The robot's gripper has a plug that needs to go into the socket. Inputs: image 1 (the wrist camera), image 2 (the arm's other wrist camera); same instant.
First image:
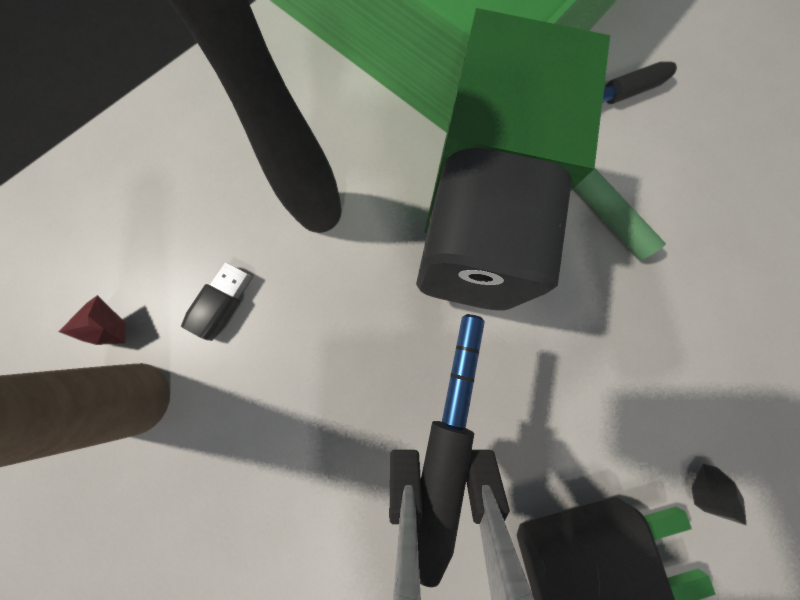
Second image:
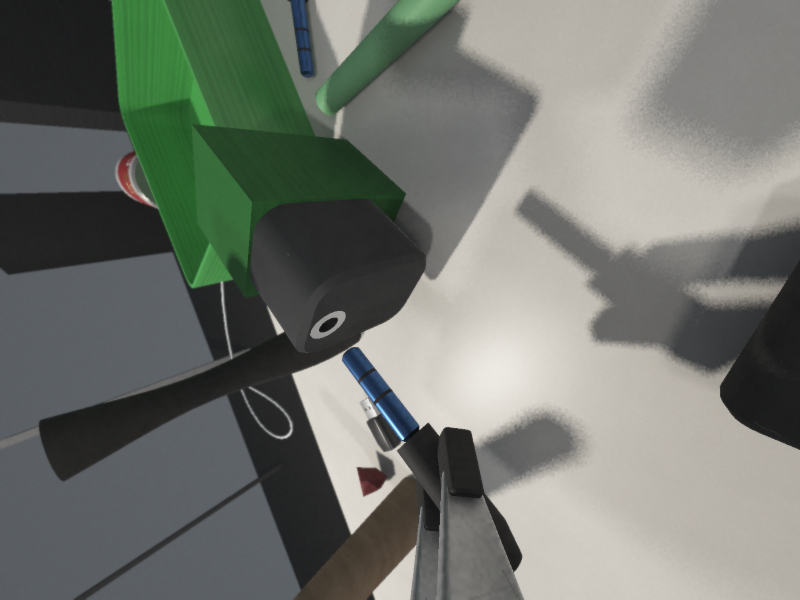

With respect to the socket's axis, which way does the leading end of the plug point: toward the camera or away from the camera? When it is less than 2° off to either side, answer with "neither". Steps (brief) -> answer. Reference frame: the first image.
Leading end at (473, 316)
50 mm back along its center line: (437, 510)
If it were straight, that would be at (438, 511)
The difference has a component of 0.9 px away from the camera
At about 1.73 px/mm, that's 0.9 / 1.73 = 0.5 mm
Its rear end leans asin(0.5 / 50) = 1° that way, so its leading end points toward the camera
So: neither
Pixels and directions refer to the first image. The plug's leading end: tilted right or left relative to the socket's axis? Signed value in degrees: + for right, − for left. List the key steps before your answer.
Leading end at (473, 316)
50 mm back along its center line: (437, 510)
If it were straight, that would be at (438, 511)
The difference has a component of 0.9 px left
At about 4.18 px/mm, that's 0.9 / 4.18 = 0.2 mm
Its rear end leans asin(0.2 / 50) = 0° that way
So: 0
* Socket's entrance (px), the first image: (480, 277)
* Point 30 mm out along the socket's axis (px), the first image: (461, 384)
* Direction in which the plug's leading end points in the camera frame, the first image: [0.22, -0.96, 0.17]
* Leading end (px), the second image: (348, 351)
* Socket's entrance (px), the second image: (328, 324)
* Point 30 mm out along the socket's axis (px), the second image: (386, 402)
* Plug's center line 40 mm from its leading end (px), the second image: (437, 469)
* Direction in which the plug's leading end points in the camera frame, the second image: [-0.63, -0.70, 0.35]
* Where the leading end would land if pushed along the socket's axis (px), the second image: (328, 324)
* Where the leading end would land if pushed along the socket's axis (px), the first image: (480, 277)
